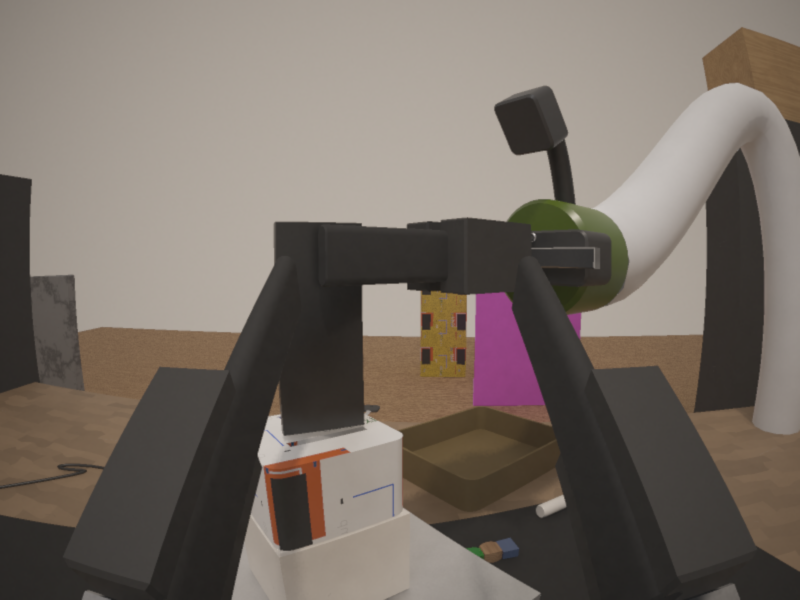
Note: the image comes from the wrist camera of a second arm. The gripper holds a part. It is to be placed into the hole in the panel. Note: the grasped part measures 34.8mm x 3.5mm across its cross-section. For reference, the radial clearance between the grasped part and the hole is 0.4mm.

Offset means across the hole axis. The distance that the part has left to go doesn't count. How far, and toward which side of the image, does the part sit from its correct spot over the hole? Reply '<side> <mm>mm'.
left 1.6mm
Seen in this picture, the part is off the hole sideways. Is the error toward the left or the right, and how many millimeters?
Toward the left, 1.6 mm
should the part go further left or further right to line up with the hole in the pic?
further right
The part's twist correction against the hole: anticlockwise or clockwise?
The twist correction is anticlockwise.
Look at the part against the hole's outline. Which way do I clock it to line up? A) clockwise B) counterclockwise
B
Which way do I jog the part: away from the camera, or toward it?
toward
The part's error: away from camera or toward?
Away from the camera.
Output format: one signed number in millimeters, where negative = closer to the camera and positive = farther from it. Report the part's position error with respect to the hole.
2.1
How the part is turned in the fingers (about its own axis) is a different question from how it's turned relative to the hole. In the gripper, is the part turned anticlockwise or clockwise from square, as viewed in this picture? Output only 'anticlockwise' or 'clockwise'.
clockwise
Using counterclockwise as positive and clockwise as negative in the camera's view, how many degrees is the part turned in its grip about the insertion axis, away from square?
-11.0°
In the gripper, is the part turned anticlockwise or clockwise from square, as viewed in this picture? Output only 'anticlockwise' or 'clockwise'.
clockwise
